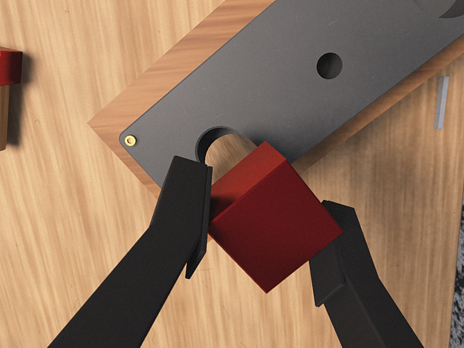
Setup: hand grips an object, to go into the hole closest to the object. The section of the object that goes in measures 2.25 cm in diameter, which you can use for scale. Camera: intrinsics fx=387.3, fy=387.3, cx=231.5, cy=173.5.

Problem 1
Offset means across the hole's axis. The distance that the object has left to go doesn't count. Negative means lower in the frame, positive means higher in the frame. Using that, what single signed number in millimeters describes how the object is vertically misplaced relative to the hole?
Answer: +2 mm
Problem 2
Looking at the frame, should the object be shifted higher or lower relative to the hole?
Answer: Lower
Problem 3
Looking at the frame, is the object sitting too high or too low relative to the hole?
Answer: Too high
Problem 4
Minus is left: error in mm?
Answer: 5 mm
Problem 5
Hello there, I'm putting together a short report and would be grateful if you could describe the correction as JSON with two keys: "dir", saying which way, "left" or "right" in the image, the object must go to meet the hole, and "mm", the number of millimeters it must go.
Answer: {"dir": "left", "mm": 5}
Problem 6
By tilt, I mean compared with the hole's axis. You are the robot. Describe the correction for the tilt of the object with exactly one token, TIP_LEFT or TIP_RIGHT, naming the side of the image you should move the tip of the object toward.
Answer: TIP_RIGHT
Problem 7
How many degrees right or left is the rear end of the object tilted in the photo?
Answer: 10° right.
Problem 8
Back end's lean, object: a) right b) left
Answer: a
